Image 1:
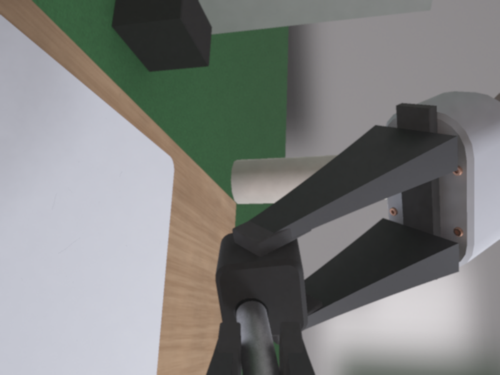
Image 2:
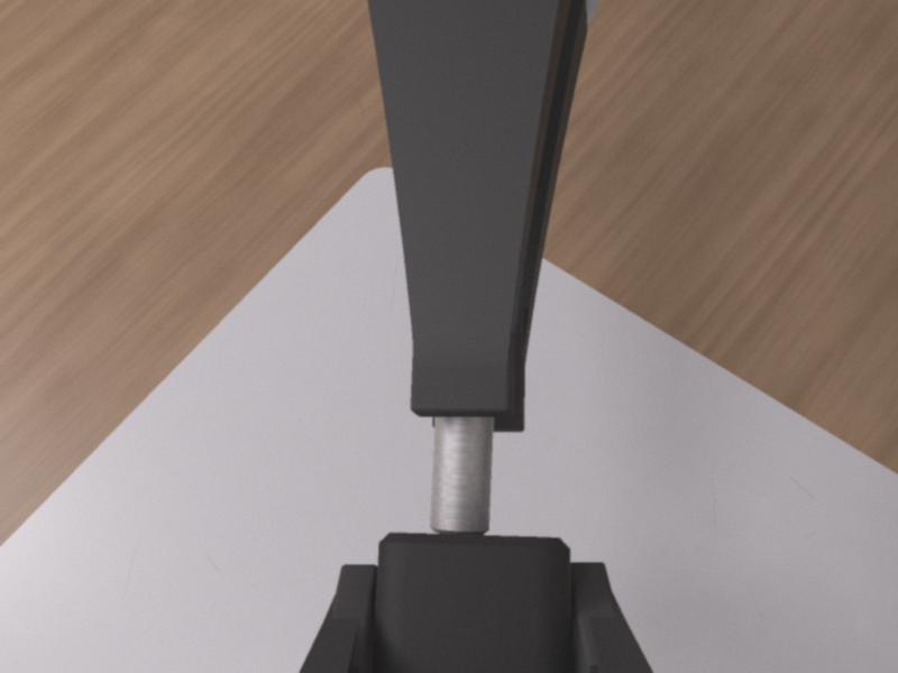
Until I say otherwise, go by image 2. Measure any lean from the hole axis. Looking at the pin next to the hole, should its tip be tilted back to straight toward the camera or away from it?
Its tip should be tilted back toward the camera.
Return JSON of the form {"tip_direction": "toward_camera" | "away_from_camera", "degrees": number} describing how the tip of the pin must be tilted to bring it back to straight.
{"tip_direction": "toward_camera", "degrees": 6}
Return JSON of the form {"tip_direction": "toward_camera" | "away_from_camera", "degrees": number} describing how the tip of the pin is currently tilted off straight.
{"tip_direction": "away_from_camera", "degrees": 6}
